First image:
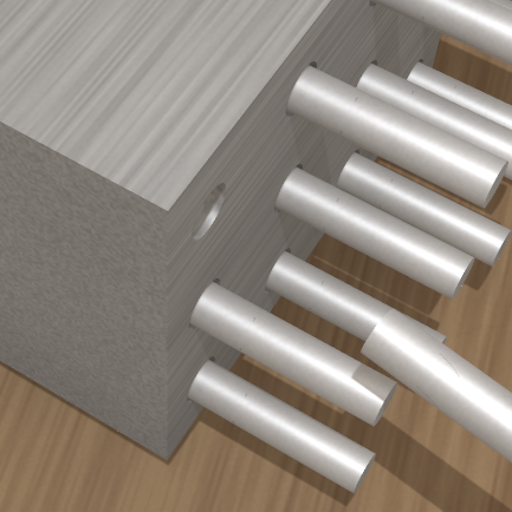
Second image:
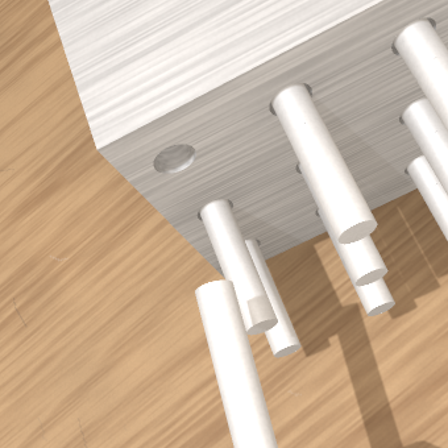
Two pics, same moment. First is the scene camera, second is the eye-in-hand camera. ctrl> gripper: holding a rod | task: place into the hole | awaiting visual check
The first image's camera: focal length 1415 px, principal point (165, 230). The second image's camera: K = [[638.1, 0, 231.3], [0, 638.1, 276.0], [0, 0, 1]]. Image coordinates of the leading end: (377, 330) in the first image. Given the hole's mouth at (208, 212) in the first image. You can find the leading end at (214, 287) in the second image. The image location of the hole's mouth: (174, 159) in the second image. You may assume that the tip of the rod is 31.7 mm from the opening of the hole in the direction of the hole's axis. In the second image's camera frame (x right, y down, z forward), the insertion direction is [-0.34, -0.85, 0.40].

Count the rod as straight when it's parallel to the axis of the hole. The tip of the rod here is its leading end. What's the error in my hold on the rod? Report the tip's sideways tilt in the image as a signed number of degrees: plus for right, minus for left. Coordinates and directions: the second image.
6°

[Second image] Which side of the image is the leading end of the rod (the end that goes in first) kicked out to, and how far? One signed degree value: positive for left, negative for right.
-6°

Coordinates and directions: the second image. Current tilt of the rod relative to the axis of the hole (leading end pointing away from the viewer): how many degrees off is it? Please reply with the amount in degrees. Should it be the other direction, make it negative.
-5

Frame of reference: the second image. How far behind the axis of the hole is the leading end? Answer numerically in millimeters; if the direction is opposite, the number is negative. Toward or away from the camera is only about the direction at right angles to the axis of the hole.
3.5

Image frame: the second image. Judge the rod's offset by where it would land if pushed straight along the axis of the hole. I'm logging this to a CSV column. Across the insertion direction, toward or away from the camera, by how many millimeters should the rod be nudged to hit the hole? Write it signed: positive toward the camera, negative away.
3.5
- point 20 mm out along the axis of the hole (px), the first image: (320, 271)
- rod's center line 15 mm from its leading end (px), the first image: (459, 390)
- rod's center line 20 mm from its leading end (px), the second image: (237, 378)
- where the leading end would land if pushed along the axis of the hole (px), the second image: (169, 170)
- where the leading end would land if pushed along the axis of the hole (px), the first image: (199, 235)
